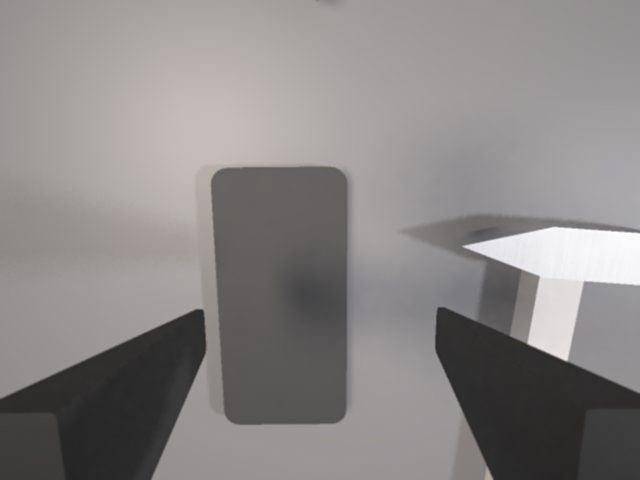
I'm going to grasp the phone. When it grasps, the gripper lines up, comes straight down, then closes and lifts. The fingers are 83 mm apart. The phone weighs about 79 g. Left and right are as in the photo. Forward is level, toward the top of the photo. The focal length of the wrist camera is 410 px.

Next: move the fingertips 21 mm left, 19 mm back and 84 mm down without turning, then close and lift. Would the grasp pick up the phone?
Yes

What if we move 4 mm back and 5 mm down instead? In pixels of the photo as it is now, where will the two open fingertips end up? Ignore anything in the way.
(209, 334) and (431, 333)

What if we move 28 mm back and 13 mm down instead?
(218, 381) and (422, 379)
